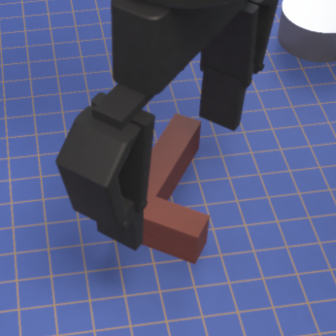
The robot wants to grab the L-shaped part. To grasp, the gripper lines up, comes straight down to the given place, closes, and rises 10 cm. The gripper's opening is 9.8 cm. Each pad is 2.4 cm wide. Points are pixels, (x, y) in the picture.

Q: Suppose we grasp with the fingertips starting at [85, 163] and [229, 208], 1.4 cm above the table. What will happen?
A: It's held firmly, and lifts cleanly.
